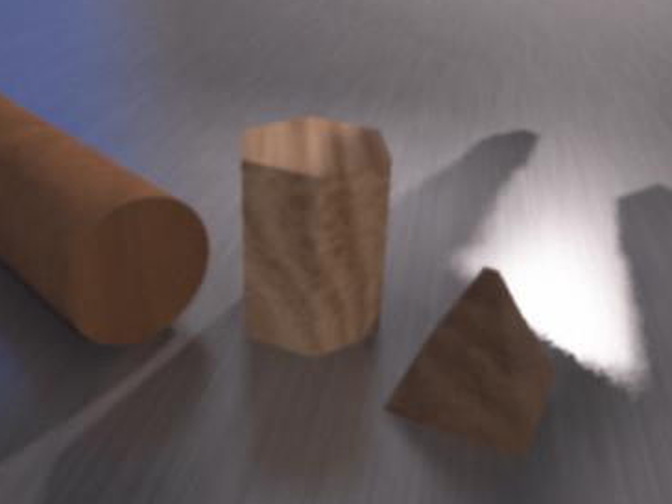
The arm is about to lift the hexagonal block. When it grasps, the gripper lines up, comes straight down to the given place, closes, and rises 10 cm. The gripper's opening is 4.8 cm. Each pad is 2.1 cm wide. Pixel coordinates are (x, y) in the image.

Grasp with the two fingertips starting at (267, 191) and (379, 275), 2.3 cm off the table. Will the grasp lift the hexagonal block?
Yes.
